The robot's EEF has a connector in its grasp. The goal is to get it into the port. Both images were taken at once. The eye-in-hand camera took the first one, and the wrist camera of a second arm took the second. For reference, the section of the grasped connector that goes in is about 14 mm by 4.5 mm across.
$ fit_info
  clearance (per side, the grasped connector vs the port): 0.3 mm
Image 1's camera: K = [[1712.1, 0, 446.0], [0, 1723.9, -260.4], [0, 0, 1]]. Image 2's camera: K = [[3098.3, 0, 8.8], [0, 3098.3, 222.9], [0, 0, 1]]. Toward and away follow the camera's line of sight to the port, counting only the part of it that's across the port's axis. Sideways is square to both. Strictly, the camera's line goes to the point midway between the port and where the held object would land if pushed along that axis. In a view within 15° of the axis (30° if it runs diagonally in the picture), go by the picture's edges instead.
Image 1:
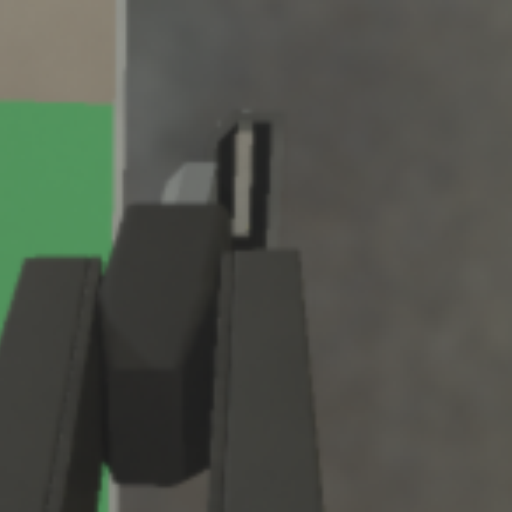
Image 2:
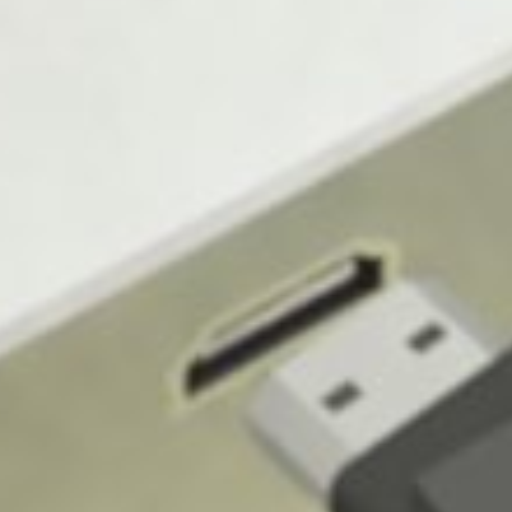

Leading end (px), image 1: (192, 231)
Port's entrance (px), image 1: (242, 189)
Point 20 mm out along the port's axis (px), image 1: (229, 326)
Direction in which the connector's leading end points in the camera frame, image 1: [-0.01, -0.26, 0.97]
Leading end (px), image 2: (337, 346)
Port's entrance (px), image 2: (284, 318)
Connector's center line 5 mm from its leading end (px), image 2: (394, 399)
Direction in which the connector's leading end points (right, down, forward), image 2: [-0.58, -0.57, 0.59]
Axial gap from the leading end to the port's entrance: 6.0 mm
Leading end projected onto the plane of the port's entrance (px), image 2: (276, 279)
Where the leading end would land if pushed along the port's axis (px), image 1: (198, 193)
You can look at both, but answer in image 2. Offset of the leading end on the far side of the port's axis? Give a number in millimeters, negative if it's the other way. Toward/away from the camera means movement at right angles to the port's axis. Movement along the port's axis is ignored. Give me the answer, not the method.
-4.0
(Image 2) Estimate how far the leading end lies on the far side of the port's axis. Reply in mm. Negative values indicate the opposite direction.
-4.0
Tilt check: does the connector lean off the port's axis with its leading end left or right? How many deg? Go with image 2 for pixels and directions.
Left, 4°
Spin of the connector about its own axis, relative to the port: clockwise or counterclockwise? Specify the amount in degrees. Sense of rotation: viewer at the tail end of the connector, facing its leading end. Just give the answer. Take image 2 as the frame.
Counterclockwise, 3°
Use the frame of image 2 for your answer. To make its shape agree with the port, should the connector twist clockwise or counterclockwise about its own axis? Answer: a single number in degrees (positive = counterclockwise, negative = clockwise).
-3
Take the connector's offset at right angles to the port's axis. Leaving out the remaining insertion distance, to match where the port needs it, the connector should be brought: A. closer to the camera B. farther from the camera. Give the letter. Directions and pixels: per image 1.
A
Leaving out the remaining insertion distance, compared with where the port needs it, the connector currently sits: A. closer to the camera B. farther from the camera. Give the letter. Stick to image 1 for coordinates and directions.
B
